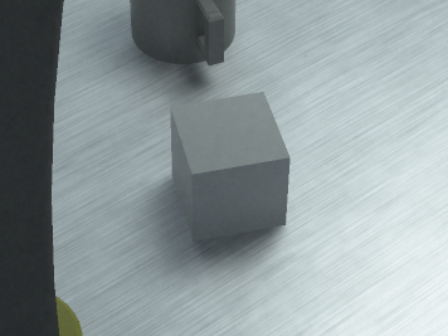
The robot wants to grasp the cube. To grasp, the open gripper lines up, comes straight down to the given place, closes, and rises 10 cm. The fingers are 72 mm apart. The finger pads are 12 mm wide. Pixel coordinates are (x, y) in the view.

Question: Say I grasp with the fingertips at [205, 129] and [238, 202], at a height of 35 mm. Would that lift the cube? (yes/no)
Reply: yes
